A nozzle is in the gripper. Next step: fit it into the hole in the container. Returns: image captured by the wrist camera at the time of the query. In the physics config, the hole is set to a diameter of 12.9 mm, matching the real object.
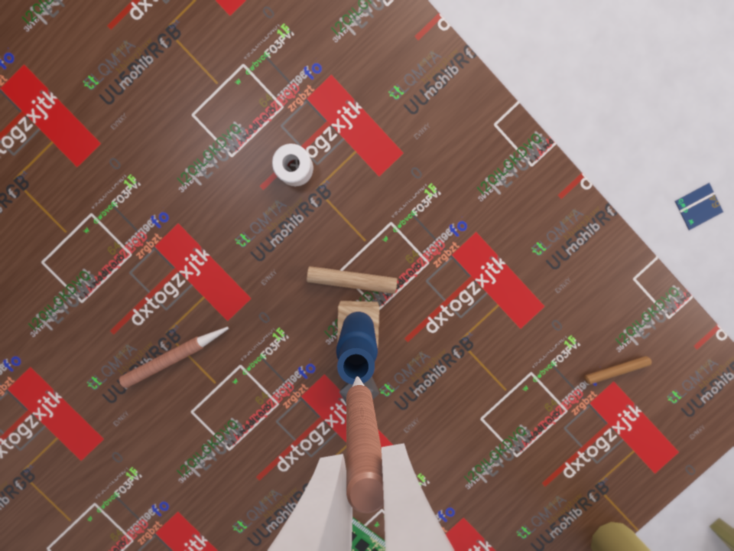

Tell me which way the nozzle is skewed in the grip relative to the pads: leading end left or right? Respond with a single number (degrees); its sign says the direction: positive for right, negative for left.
-2
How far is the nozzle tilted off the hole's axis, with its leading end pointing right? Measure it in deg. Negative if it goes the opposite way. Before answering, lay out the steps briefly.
Leading end at [357, 378]
50 mm back along its center line: [361, 418]
If it were straight, that would be at [355, 419]
The difference has a component of 5.1 px right
At about 2.65 px/mm, that's 5.1 / 2.65 = 1.9 mm
Its tail end leans asin(1.9 / 50) = 2° that way, so its leading end points left
=> -2
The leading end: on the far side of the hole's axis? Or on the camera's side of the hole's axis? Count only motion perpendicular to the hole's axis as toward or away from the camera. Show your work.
Leading end at [357, 378], hole at [356, 366]
Gap along the axis ≈ 5.2 mm
Pushed straight in, it lands at [357, 375]
Its miss has a component of 8.6 px away from the camera
Scale that way ≈ 1.93 px/mm
Offset = 8.6 / 1.93 = 4.5 mm
=> far side
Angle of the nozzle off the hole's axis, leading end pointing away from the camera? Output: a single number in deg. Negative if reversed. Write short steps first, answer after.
If it were straight, the nozzle would be seen about 17° from end-on
It's seen about 17° from end-on
Its tail end leans 17 - 17 = 0°
=> 0
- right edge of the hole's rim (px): [368, 367]
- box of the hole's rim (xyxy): [343, 354, 368, 378]
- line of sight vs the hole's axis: 16°
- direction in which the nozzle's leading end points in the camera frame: [-0.05, -0.05, 1.00]
